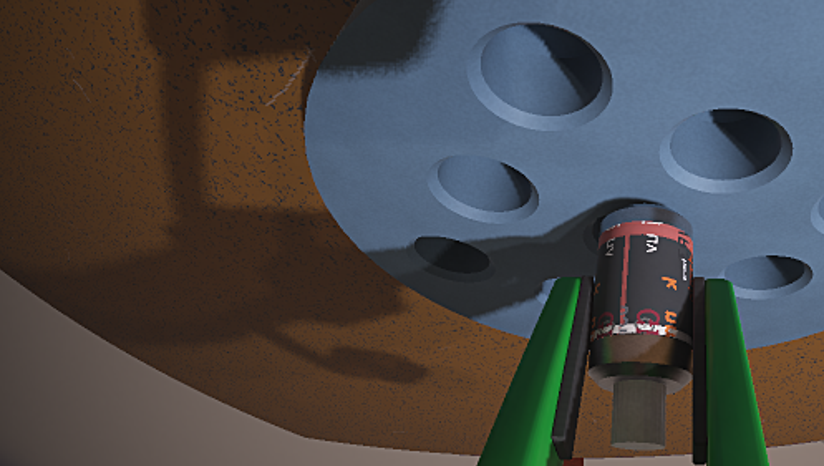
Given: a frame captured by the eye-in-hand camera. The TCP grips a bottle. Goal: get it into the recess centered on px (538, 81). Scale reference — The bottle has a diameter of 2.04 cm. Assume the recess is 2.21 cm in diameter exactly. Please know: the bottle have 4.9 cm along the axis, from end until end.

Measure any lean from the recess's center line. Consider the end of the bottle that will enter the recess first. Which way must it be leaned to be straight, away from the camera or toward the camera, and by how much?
Away from the camera, 2°

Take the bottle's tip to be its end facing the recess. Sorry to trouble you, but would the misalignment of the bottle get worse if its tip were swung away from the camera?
No

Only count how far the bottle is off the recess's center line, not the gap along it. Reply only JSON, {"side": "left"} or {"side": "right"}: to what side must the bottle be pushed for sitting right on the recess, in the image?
{"side": "left"}

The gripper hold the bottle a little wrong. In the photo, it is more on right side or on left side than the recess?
Right side

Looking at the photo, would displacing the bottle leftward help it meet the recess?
Yes

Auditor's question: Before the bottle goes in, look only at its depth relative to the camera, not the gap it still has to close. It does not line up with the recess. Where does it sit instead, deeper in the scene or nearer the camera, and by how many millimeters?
Deeper in the scene, 37 mm

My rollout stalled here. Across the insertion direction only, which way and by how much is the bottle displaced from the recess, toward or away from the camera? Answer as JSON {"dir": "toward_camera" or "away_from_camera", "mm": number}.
{"dir": "away_from_camera", "mm": 37}
